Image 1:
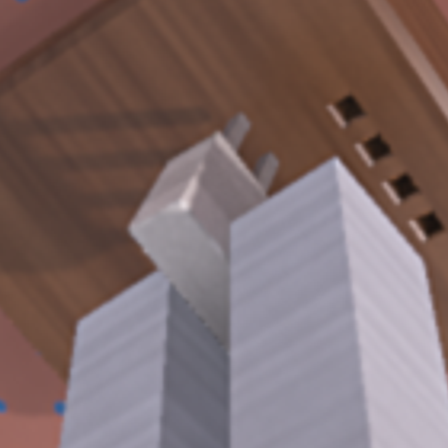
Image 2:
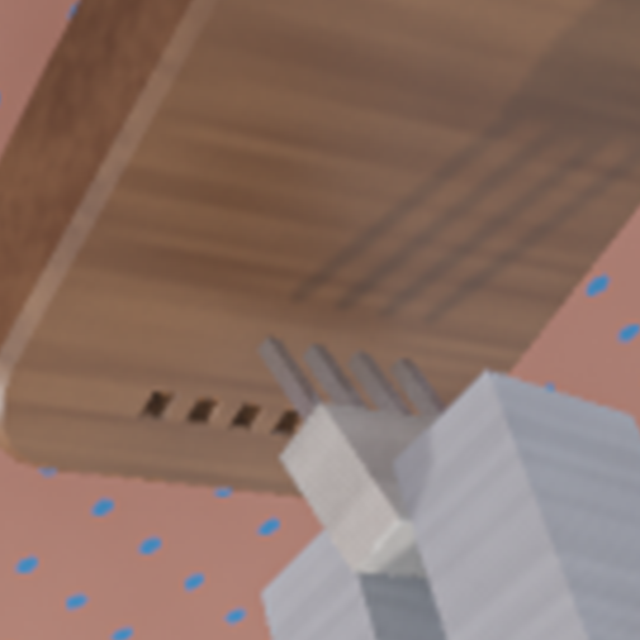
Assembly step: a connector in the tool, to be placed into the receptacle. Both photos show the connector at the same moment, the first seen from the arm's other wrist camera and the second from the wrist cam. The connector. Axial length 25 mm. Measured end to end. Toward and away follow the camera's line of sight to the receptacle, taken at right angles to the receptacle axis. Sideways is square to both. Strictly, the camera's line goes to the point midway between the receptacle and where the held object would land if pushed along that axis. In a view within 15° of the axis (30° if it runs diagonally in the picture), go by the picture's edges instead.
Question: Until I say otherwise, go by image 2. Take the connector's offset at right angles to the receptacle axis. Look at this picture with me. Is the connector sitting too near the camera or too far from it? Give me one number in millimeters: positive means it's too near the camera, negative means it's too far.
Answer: +0.8 mm

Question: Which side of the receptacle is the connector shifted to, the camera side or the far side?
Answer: The camera side, 0.8 mm.

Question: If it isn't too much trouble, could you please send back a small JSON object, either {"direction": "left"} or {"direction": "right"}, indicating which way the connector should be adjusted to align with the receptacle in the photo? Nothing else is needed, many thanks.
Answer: {"direction": "left"}

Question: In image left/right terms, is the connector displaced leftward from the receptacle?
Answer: No
